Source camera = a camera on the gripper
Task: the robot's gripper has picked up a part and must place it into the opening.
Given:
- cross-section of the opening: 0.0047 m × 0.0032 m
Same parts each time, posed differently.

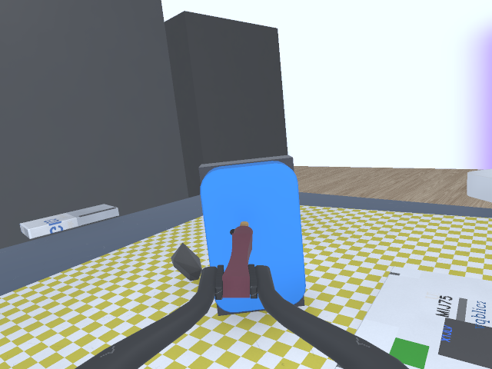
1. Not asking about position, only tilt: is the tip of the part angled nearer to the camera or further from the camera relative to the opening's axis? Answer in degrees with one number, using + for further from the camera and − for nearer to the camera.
0

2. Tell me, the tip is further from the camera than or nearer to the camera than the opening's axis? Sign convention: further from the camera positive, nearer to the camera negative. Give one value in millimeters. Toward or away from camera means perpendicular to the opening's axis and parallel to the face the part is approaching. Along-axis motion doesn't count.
-4.8

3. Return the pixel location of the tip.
[244, 224]

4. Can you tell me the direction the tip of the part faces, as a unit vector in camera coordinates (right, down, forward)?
[0.03, -0.19, 0.98]

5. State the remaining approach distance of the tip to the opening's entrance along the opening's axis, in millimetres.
2.4 mm

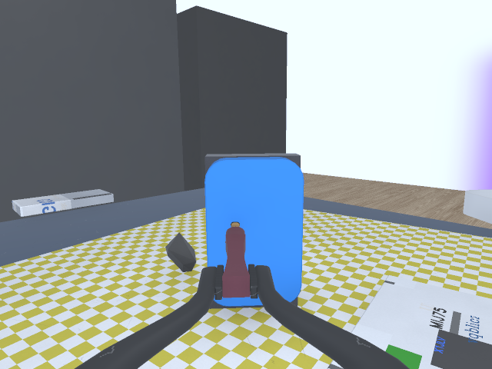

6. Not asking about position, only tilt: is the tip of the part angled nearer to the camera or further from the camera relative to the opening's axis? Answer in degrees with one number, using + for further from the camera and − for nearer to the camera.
0

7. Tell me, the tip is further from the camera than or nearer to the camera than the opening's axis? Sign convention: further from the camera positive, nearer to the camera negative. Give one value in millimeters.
0.0

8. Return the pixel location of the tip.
[235, 225]

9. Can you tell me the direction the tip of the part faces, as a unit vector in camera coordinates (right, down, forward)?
[-0.04, -0.18, 0.98]

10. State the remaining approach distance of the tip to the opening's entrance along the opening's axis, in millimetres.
0.8 mm

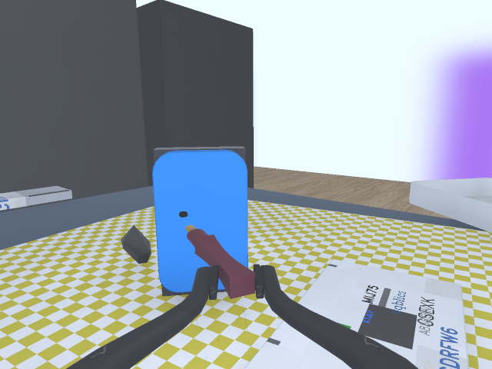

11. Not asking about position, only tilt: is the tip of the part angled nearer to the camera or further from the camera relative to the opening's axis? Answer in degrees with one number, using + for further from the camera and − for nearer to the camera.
+4

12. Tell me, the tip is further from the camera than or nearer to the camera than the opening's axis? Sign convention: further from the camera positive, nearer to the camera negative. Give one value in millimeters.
+1.9

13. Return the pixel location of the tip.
[189, 227]

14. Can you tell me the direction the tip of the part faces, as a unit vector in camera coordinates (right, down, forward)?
[-0.41, -0.17, 0.90]

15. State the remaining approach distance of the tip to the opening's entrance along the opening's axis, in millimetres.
16.2 mm

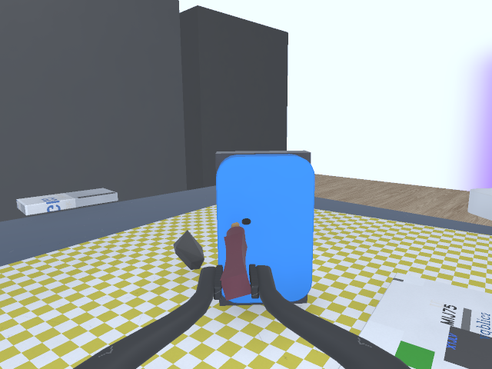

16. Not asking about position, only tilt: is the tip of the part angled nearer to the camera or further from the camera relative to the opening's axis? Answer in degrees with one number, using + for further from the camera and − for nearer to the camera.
0

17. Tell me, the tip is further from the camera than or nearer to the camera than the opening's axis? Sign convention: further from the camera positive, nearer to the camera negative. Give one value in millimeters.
+1.2

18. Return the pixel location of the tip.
[235, 225]

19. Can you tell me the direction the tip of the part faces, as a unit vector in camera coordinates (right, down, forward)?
[-0.04, -0.18, 0.98]

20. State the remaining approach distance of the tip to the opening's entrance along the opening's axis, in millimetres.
1.1 mm

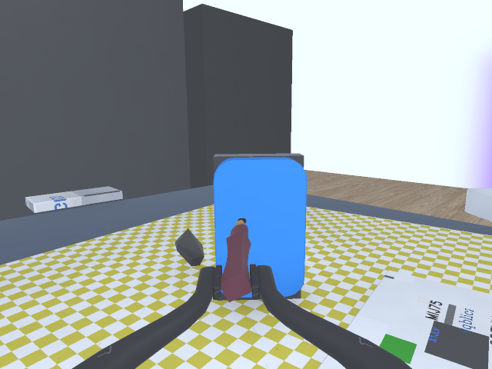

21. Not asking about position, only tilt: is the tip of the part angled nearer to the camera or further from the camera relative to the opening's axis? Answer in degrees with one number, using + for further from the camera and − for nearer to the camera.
-1

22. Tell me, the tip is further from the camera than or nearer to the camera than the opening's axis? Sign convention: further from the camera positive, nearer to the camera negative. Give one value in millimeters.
-2.3

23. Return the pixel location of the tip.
[239, 223]

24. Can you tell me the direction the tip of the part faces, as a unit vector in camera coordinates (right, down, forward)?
[-0.01, -0.20, 0.98]

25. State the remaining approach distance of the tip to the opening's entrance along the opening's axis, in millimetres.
11.5 mm

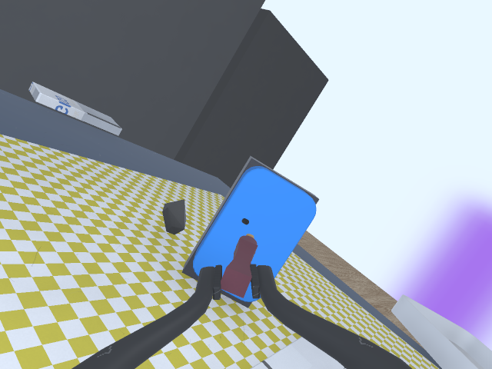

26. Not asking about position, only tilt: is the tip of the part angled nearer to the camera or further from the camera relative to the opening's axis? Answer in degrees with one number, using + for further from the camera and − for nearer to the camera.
+7

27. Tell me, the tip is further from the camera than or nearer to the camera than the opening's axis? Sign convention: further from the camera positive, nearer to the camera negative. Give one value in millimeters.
-0.9

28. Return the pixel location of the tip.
[249, 236]

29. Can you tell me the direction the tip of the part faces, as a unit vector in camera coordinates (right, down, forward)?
[0.08, -0.07, 0.99]

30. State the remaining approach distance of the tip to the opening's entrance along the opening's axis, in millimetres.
31.9 mm

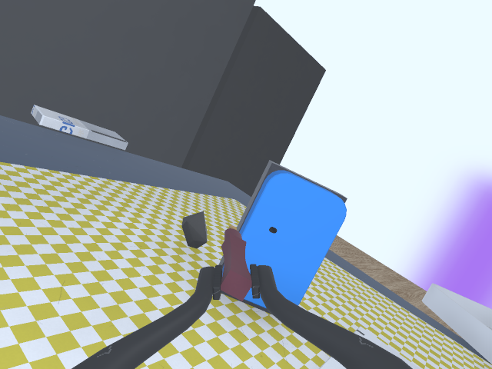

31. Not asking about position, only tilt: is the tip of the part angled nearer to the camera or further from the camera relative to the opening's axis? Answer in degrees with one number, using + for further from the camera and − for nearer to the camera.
+2

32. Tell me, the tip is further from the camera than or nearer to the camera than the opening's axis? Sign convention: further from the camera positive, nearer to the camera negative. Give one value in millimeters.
-11.5

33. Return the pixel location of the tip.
[232, 228]

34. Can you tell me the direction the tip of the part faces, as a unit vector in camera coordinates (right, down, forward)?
[-0.06, -0.15, 0.99]

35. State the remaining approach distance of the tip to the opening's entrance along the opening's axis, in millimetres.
19.0 mm
